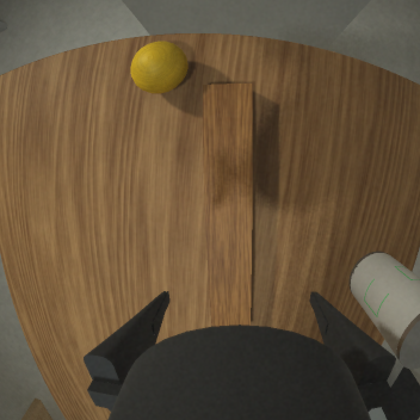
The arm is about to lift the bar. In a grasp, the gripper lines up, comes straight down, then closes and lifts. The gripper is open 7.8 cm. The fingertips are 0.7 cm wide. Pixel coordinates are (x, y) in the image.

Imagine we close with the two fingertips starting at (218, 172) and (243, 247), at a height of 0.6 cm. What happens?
A finger hits the bar on the way in.
